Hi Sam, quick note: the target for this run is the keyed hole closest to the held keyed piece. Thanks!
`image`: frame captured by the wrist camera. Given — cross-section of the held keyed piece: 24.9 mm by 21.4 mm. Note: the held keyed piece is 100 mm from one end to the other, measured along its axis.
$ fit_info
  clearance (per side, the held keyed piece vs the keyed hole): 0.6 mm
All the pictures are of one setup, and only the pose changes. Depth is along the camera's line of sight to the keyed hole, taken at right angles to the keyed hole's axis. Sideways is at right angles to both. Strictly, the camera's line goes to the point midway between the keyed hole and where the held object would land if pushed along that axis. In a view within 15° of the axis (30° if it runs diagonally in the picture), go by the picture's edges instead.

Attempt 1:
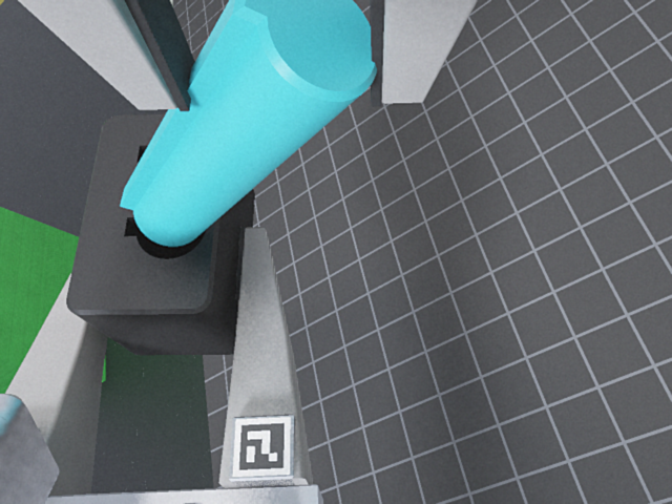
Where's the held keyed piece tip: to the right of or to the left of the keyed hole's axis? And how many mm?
right, 2.0 mm

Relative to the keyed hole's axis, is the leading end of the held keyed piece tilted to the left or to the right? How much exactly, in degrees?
left, 20°

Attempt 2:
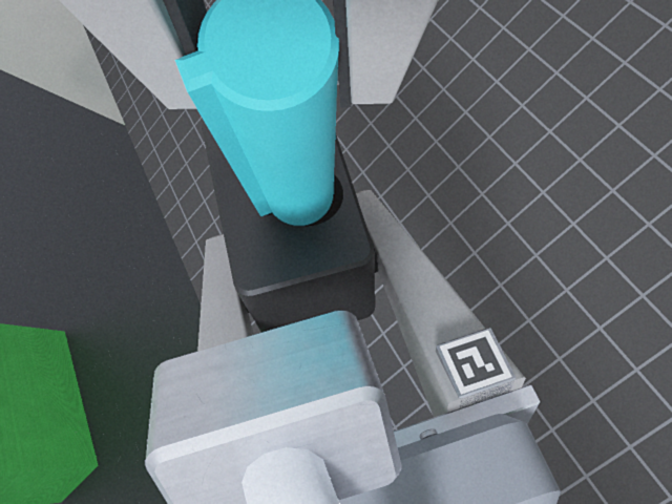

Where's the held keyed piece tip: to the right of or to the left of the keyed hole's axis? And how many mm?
left, 2.8 mm

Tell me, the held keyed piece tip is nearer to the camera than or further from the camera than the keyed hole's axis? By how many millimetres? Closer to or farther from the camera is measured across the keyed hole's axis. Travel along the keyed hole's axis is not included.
nearer, 0.3 mm

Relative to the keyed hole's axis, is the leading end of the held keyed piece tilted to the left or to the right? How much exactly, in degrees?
left, 1°
